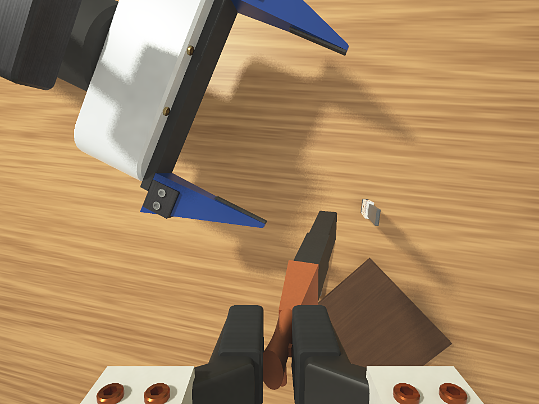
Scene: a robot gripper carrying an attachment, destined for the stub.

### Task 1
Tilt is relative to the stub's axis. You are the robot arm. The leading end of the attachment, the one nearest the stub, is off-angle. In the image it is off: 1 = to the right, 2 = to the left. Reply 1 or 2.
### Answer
1
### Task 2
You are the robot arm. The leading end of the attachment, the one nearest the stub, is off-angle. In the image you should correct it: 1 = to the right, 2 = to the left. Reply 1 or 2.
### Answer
2
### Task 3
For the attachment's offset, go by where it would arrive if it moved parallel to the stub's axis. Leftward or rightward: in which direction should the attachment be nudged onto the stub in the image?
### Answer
Rightward
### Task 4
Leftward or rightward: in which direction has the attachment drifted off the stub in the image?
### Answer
Leftward
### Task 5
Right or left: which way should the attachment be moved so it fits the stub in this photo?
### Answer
right
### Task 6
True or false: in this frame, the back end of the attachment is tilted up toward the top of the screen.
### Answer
False
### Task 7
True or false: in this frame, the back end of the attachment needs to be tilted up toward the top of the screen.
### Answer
True
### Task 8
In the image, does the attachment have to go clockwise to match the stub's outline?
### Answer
Yes.
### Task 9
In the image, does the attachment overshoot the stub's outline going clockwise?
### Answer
No.
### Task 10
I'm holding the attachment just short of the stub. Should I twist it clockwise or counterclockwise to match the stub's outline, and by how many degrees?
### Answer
Clockwise, 3.5 degrees.
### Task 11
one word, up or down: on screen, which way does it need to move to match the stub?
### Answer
up
